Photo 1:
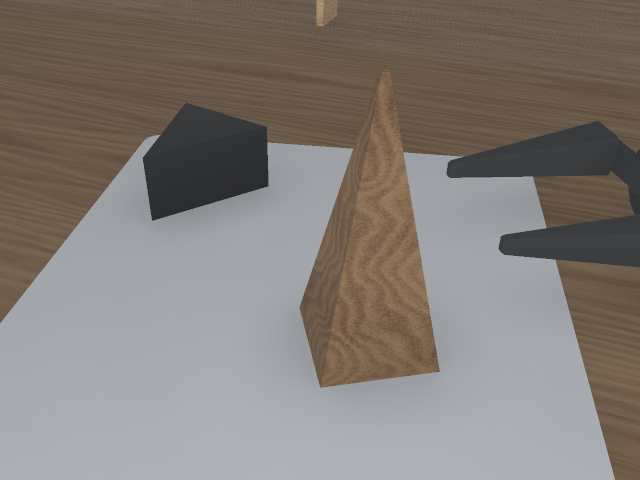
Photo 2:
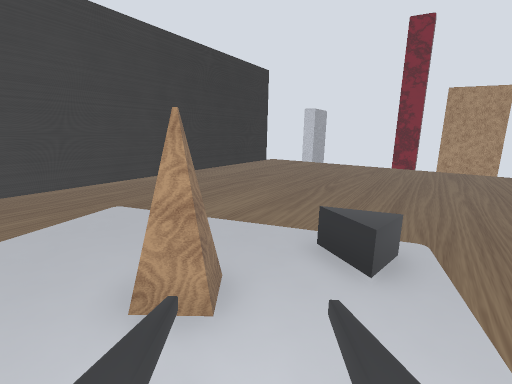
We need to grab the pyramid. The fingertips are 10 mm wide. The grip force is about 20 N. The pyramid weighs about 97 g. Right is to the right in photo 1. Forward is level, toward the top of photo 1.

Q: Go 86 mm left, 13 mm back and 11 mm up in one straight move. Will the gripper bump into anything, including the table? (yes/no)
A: yes
